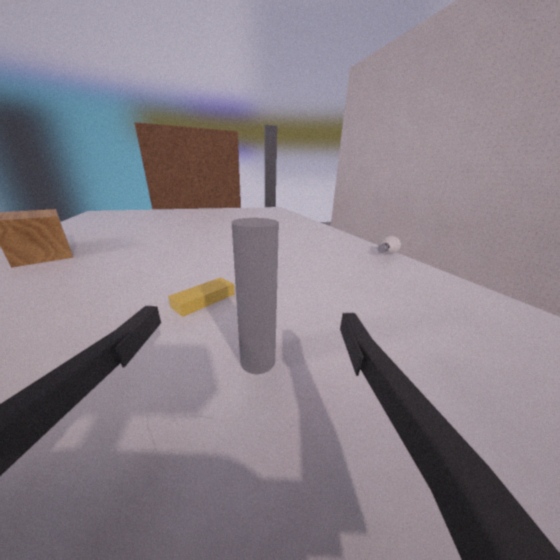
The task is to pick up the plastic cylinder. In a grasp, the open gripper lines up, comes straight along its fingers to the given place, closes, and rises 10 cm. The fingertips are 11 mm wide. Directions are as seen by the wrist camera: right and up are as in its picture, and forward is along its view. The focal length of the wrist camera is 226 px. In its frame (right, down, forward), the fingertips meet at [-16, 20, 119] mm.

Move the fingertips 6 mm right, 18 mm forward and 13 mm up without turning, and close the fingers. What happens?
It's held firmly, and lifts cleanly.

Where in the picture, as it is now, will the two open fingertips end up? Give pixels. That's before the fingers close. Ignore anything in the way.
[185, 288] and [342, 293]
